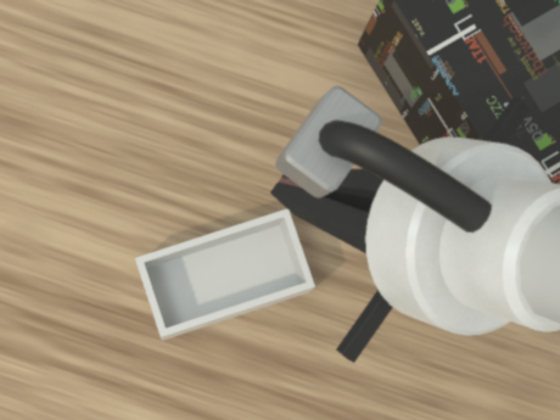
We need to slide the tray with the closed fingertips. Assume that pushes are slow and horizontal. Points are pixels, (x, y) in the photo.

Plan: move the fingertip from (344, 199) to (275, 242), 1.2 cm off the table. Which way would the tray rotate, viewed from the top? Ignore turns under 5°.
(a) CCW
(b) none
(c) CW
b
